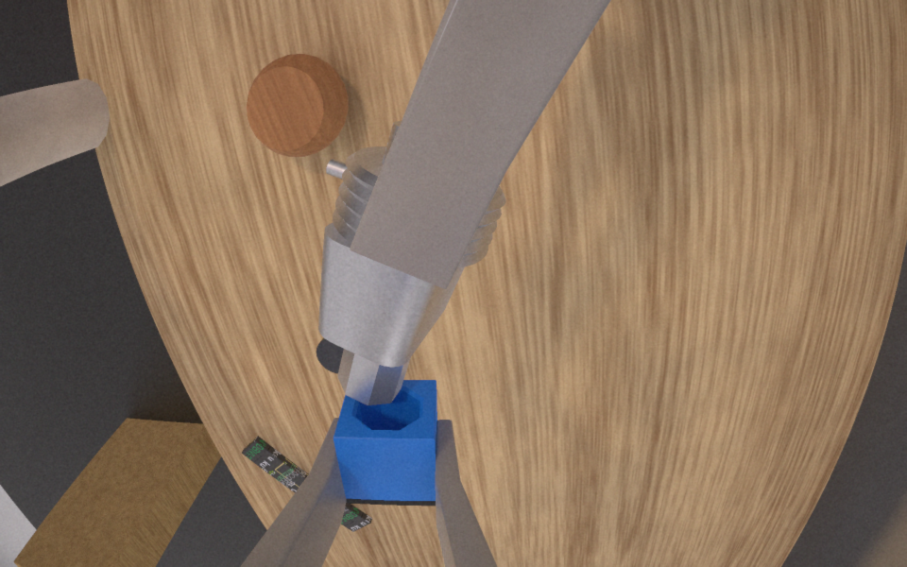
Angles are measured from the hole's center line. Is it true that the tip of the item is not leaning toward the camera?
Yes
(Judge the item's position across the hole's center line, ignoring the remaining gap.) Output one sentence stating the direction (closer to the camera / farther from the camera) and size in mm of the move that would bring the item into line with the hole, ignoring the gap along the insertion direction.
Move it 7.6 mm closer to the camera.
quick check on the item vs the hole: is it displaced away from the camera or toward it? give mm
away from the camera, 7.6 mm
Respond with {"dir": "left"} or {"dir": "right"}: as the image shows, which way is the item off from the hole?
{"dir": "left"}
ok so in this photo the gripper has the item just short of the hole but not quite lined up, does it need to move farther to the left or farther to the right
farther to the right
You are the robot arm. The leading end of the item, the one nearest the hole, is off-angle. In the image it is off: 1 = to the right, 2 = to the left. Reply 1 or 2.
2
